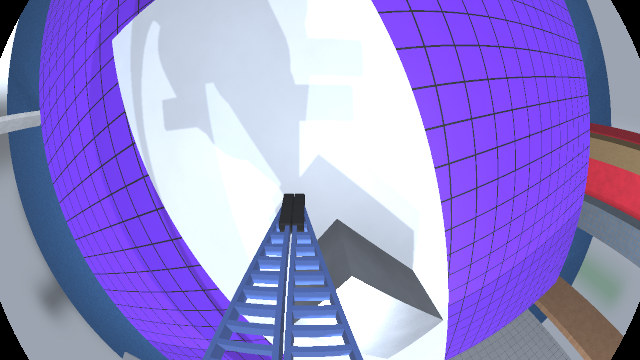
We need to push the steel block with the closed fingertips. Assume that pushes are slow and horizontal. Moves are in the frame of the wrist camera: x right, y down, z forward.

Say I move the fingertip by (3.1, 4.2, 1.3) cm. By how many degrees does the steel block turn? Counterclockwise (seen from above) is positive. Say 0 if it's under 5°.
0

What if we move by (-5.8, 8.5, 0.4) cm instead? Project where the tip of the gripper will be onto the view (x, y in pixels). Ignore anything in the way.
(228, 297)

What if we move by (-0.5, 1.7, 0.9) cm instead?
(289, 221)
